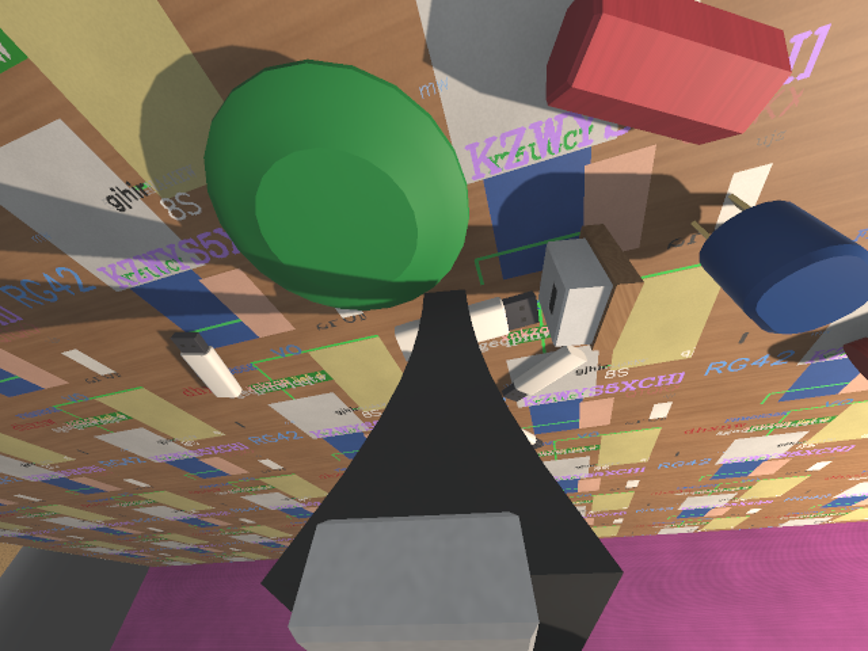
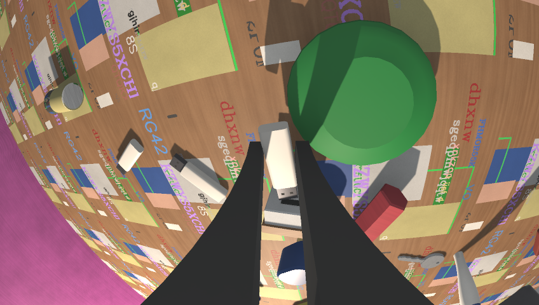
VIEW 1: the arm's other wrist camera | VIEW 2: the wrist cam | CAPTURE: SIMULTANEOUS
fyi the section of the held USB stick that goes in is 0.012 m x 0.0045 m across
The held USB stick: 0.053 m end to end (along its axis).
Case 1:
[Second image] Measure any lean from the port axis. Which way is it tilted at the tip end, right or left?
right
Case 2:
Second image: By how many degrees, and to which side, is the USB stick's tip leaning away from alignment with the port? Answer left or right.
9.3 degrees, right
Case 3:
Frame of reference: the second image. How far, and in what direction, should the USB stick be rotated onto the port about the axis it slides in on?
12.2 degrees clockwise
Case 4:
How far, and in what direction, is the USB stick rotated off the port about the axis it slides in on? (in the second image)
12.2 degrees counterclockwise
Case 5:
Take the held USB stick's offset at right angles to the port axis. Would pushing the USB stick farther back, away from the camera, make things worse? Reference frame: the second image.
No
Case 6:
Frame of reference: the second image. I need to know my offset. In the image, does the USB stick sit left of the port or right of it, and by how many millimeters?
Left of it, 1.7 mm
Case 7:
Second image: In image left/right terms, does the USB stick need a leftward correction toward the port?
No
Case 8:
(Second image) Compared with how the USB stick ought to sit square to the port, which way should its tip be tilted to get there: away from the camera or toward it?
Toward it
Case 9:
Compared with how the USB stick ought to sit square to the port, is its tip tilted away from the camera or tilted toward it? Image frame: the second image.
Away from the camera
